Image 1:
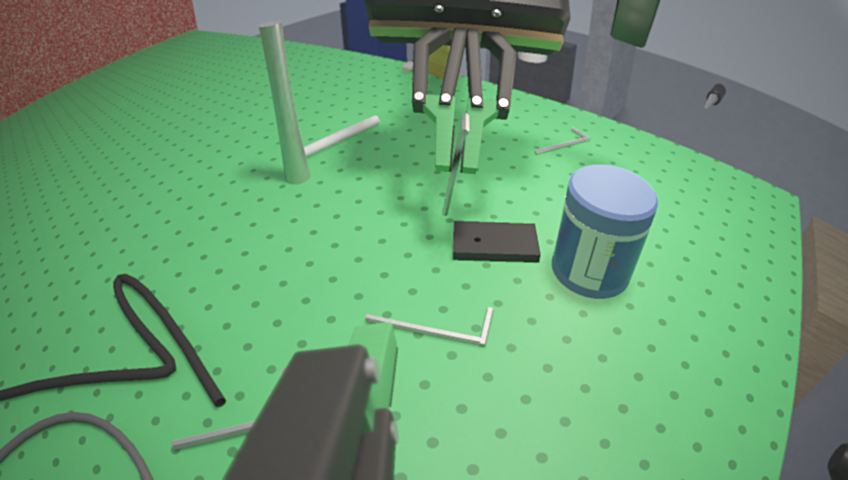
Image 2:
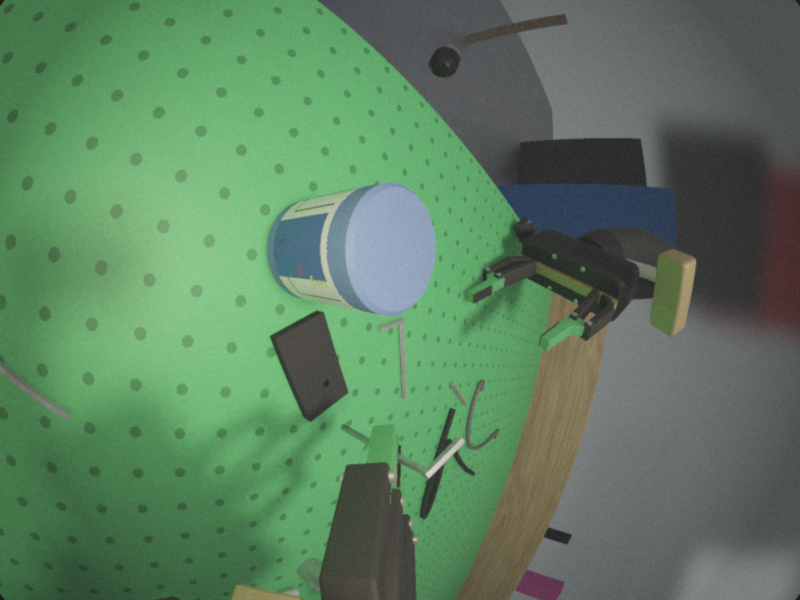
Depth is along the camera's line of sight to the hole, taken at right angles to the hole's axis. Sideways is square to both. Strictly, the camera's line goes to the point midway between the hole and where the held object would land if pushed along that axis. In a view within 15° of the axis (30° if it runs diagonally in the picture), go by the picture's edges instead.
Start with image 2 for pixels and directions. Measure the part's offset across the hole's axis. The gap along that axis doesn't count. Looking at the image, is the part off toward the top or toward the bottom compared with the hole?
It's off toward the bottom of the image.
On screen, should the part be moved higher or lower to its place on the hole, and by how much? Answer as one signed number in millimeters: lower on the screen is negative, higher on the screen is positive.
+16.0 mm
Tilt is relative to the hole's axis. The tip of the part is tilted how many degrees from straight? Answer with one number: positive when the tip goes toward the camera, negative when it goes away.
-11.3°
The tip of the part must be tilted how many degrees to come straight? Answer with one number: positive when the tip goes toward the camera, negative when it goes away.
+11.3°
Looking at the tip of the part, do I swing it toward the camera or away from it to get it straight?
Toward
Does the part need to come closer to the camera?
Yes.
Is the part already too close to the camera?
No
